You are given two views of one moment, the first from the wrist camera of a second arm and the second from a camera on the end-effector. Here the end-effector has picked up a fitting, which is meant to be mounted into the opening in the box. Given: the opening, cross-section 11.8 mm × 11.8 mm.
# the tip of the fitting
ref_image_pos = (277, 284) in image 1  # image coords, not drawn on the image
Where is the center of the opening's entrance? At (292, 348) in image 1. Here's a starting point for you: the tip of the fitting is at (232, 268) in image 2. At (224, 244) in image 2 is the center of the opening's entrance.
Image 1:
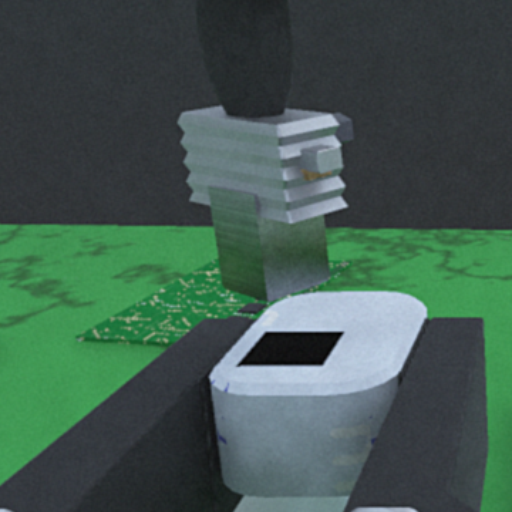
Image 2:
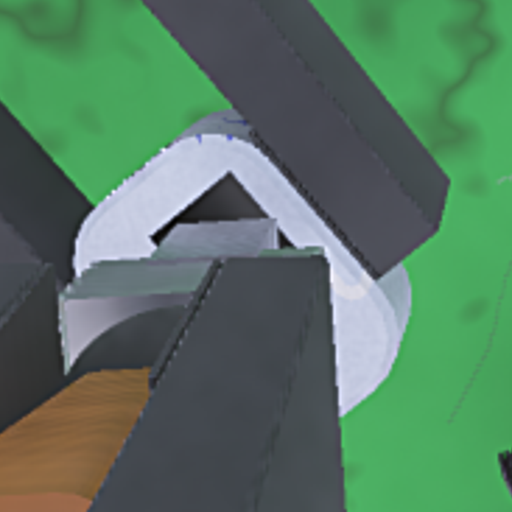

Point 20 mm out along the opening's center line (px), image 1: (279, 211)
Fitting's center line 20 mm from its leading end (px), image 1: (259, 144)
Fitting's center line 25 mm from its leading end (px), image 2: (183, 340)
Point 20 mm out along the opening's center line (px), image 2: (183, 298)
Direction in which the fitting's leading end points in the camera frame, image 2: [-0.01, -0.11, 0.99]
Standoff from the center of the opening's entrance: 8.8 mm
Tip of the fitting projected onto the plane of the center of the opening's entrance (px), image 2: (247, 246)
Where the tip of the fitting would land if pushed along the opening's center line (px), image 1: (283, 343)

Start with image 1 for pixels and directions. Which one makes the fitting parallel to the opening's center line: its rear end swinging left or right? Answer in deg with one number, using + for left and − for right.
-1.4

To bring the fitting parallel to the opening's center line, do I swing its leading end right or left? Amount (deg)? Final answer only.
1.4° left

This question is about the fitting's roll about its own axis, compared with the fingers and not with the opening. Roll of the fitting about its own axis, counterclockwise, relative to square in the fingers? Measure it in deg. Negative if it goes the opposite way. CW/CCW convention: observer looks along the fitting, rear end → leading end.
2.0

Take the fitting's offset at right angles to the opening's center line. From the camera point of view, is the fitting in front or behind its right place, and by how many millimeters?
Behind, 2.3 mm

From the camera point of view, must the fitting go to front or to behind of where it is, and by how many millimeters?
To front, 2.3 mm

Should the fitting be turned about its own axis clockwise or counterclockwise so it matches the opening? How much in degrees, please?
35.6° counterclockwise

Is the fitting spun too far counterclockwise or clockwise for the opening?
Clockwise

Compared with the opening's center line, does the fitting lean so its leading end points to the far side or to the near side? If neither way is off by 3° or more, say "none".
none

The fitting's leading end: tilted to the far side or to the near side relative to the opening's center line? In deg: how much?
0.5° to the near side

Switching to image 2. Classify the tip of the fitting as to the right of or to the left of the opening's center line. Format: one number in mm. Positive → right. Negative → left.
2.6

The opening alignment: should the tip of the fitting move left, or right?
Left

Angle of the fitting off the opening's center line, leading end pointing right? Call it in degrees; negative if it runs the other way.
-1.2
